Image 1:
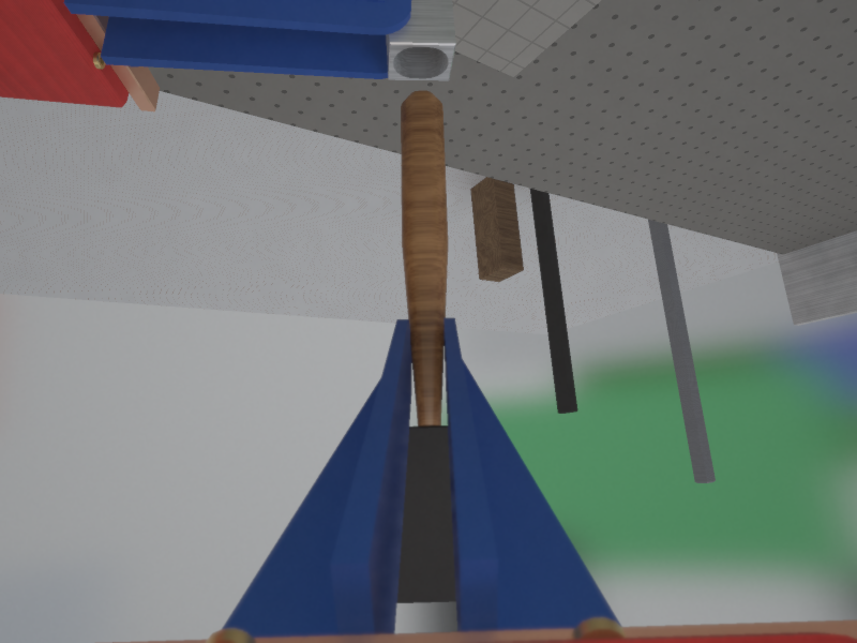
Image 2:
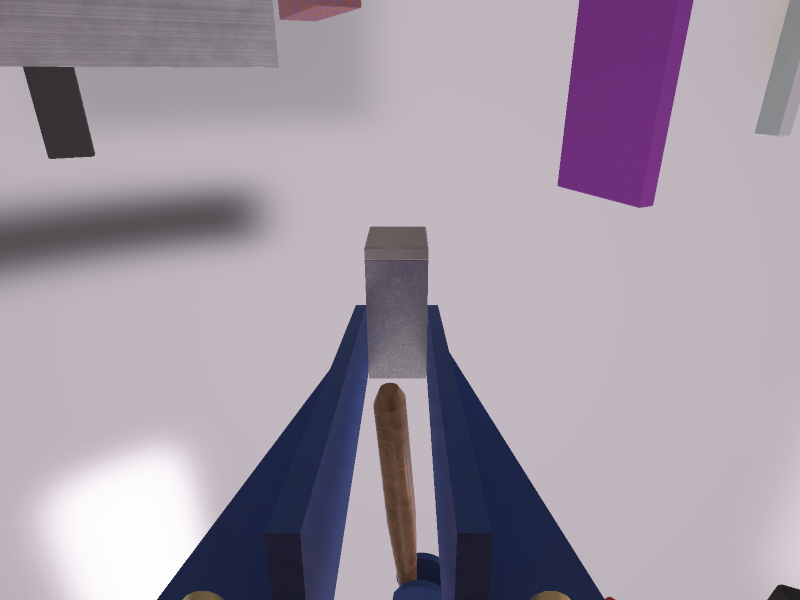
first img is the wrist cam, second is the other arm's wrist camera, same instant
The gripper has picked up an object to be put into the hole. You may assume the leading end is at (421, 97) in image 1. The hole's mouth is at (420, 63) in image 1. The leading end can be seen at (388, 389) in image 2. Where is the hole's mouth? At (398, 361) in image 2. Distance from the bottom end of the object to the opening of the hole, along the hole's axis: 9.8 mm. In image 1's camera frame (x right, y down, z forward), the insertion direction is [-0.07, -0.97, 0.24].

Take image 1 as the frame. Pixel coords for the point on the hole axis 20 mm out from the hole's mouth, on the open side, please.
(425, 119)

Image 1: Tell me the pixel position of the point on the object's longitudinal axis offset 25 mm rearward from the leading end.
(423, 166)

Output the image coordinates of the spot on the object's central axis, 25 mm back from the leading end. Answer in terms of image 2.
(395, 455)

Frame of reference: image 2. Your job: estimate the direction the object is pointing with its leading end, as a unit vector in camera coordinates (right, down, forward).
[-0.08, -0.93, -0.36]

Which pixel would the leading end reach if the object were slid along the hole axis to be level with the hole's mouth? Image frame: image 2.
(387, 361)

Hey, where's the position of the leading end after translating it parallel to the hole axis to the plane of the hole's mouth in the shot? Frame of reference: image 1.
(419, 70)

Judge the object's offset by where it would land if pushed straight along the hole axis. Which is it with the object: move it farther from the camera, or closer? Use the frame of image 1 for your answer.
Move it closer to the camera, 3.1 mm.

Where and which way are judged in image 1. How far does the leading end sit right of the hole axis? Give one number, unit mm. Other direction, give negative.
-0.6

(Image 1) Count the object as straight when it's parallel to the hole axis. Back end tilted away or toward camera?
toward

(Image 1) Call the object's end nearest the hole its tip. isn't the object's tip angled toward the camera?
no

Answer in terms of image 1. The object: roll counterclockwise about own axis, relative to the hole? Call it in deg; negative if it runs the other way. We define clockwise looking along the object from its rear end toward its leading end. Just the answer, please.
+7

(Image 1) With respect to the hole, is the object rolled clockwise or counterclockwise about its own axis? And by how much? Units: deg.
7° counterclockwise

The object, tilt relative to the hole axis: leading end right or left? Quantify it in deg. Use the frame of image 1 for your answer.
2° right

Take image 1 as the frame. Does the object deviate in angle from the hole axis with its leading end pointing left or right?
Right

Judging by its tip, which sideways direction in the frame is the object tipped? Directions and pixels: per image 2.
Left
